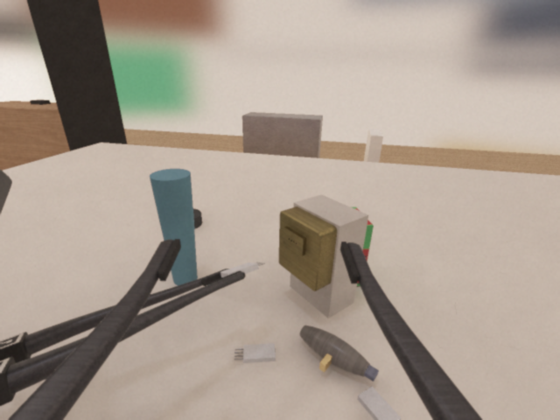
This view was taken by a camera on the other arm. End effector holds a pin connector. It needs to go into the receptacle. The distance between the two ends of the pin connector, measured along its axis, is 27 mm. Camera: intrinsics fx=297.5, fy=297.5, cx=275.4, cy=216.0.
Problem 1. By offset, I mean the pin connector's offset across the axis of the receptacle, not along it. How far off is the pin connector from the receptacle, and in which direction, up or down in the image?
5.7 mm down
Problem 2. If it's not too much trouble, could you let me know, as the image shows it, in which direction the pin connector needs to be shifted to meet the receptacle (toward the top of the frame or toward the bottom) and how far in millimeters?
Toward the top of the frame, 5.7 mm
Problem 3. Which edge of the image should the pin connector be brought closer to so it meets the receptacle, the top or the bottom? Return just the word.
top
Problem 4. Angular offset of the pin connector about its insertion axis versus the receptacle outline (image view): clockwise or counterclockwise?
counterclockwise
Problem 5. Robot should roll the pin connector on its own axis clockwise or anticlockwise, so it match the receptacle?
clockwise
